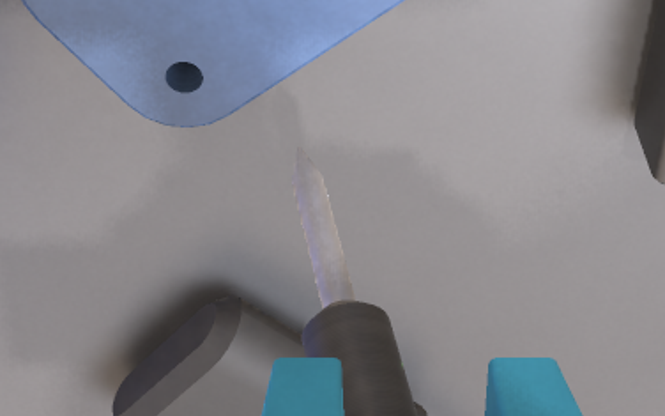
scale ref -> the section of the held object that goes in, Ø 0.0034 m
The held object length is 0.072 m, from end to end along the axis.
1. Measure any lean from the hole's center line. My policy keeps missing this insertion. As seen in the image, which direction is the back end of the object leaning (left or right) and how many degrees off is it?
Right, 11 degrees
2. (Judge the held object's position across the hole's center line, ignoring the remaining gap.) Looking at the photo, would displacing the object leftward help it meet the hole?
Yes
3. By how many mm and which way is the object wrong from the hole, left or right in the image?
13.0 mm right
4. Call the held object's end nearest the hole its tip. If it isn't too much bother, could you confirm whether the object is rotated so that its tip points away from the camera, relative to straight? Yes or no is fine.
No
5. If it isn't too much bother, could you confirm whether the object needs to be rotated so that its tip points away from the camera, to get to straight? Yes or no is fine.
Yes
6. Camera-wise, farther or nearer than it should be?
Farther
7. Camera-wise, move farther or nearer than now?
Nearer
